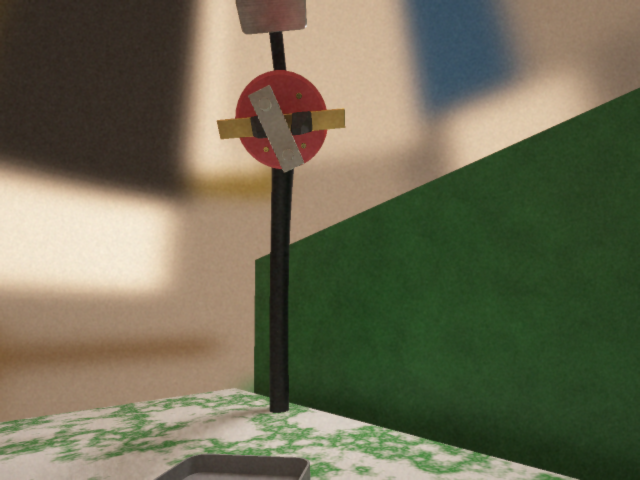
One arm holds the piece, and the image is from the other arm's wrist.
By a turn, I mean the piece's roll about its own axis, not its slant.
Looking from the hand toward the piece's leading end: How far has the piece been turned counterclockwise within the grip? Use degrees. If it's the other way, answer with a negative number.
-19
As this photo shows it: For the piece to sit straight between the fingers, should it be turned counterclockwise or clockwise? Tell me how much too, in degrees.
19° clockwise
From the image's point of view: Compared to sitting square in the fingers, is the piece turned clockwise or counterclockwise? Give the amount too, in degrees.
19° counterclockwise
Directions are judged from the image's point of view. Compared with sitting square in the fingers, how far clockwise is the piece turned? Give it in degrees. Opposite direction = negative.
-19
